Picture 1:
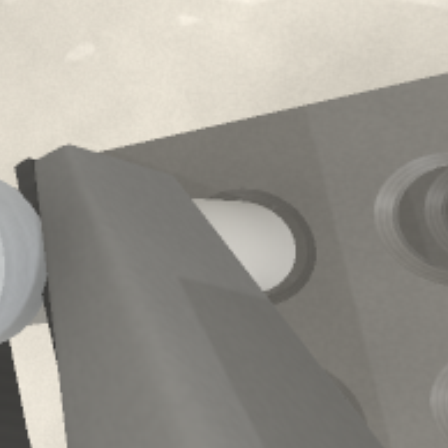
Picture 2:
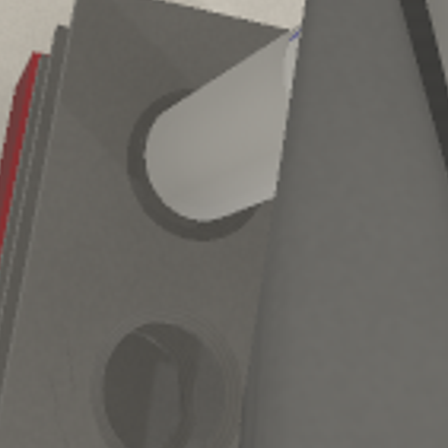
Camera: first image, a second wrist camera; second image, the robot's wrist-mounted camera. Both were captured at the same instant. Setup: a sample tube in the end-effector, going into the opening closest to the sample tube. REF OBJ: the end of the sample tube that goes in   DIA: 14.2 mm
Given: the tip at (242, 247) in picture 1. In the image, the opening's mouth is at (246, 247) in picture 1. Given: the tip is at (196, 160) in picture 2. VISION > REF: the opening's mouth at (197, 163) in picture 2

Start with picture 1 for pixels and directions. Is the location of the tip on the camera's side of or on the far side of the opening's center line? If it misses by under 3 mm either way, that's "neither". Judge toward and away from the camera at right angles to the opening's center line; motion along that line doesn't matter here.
neither
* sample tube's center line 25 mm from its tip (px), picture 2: (268, 124)
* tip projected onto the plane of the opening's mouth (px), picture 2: (195, 161)
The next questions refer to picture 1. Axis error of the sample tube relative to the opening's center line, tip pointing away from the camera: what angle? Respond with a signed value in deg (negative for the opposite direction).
+5.6
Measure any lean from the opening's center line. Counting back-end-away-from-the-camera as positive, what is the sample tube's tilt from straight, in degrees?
-5.6 degrees
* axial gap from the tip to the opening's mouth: 1 mm
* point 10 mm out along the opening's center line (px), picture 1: (219, 250)
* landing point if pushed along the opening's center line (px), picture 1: (244, 247)
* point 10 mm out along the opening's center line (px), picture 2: (215, 150)
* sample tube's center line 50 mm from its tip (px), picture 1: (115, 252)
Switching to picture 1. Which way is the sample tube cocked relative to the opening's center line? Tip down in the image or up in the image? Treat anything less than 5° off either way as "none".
none
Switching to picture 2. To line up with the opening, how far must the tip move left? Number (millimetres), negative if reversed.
0
